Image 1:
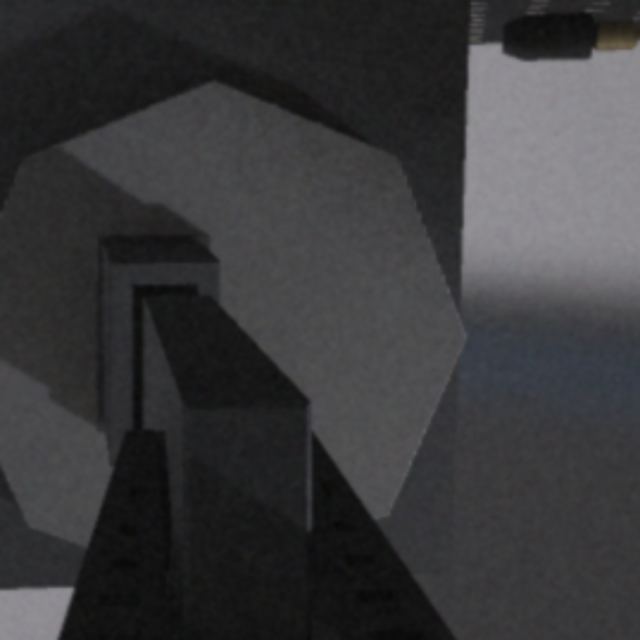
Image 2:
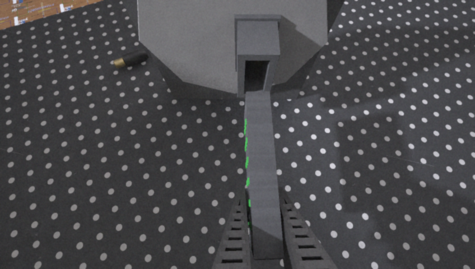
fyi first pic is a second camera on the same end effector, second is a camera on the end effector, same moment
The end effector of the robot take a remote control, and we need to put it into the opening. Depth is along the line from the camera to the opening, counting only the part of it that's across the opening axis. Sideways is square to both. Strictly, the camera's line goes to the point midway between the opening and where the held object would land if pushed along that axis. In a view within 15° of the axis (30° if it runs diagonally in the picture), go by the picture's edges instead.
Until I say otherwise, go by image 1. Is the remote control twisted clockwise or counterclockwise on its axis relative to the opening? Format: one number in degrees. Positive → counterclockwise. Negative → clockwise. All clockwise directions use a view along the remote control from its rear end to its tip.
0

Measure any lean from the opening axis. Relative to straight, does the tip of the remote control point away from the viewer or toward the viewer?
away

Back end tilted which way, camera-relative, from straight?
Toward the camera.

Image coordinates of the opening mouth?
[165, 364]

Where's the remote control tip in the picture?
[177, 382]

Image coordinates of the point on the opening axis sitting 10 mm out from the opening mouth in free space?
[170, 377]

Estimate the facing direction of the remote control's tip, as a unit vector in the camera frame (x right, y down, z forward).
[-0.03, -0.02, 1.00]

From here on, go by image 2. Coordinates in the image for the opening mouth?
[255, 79]

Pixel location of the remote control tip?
[255, 104]

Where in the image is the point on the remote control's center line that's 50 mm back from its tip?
[259, 176]

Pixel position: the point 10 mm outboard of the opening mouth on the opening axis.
[255, 91]

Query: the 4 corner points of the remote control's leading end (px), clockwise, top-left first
[246, 91], [268, 91], [261, 114], [245, 114]

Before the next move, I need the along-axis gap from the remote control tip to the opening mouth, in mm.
19.7 mm

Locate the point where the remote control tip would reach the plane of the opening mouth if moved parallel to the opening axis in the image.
[254, 81]

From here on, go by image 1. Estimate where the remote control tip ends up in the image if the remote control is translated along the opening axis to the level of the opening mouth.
[166, 356]
